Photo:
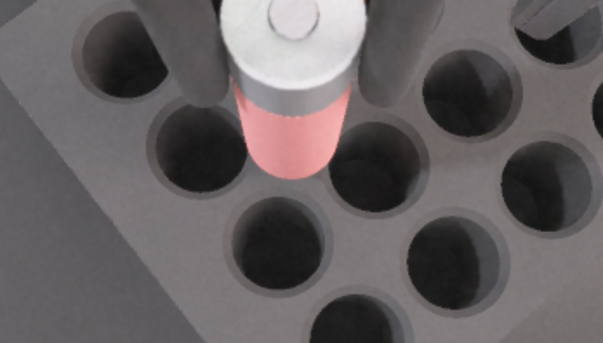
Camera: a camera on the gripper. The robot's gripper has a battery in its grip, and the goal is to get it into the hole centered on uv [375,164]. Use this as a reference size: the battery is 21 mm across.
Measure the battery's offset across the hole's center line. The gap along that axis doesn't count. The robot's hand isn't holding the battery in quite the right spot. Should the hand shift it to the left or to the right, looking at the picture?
It should shift it to the right.

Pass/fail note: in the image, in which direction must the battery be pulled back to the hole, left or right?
Right

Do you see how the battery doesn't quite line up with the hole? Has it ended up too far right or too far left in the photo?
It's ended up too far left.

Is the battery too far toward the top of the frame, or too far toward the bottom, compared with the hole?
Too far toward the top

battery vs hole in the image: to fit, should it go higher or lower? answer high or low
low
